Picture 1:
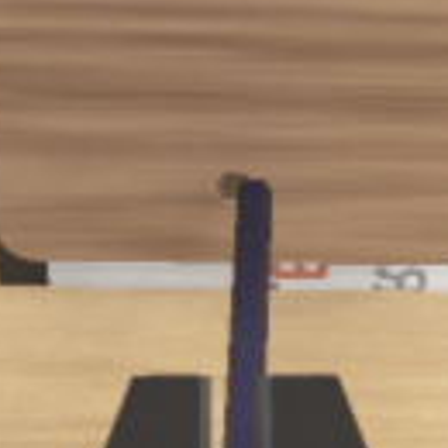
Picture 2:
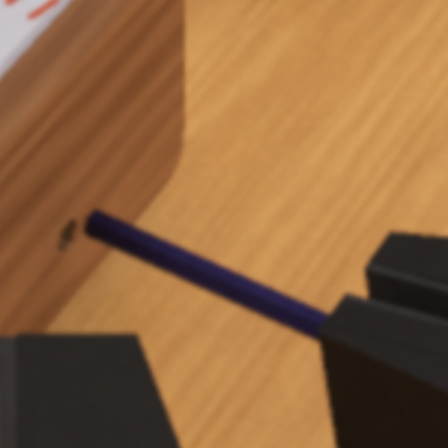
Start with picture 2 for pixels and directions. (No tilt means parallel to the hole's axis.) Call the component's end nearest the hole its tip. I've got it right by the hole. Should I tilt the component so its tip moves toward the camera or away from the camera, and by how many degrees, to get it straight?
Tip toward the camera, 2°
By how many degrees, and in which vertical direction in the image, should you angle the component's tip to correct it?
2° down
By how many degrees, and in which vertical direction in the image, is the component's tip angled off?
2° up
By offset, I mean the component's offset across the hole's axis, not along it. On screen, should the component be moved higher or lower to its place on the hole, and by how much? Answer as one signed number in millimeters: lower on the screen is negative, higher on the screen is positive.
-2 mm
